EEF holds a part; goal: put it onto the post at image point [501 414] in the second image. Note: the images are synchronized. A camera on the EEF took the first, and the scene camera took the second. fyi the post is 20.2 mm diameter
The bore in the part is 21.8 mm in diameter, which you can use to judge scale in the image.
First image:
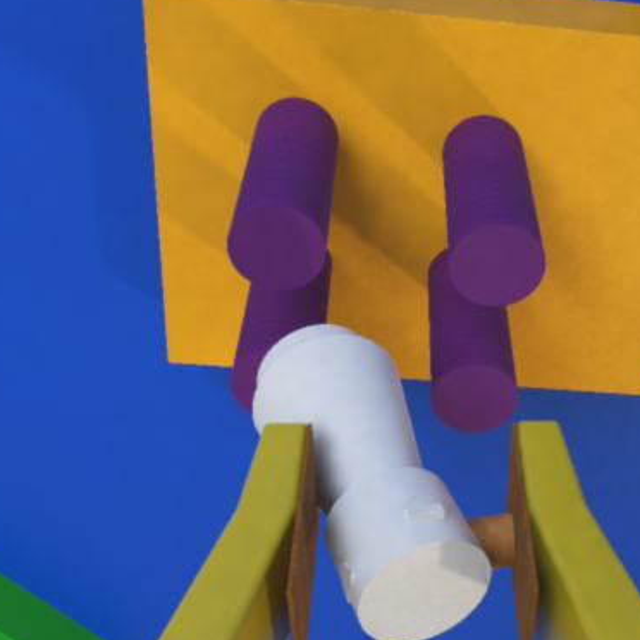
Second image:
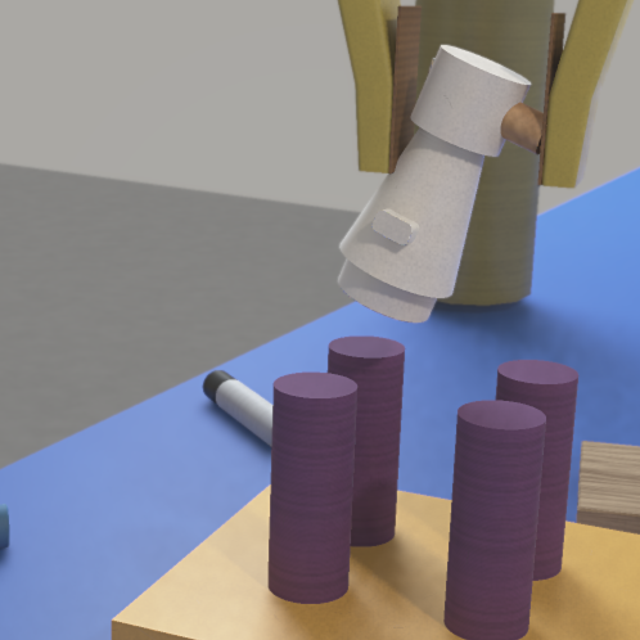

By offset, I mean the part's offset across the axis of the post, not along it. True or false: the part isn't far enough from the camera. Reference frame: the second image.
False
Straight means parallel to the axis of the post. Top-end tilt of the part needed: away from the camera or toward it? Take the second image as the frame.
The top end needs tilting 3° away from the camera.
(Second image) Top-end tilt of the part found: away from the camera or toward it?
The top end is tilted 3° toward the camera.
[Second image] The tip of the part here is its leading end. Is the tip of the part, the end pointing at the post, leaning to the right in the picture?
No
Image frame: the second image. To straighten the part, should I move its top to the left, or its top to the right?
Top to the left
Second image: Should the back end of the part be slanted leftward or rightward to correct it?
It should be slanted leftward.
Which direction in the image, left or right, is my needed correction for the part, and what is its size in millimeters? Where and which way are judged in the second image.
Right, 29.6 mm
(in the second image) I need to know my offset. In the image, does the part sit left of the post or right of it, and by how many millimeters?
Left of it, 29.6 mm
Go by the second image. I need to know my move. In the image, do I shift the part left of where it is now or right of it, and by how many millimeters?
Right of it, 29.6 mm
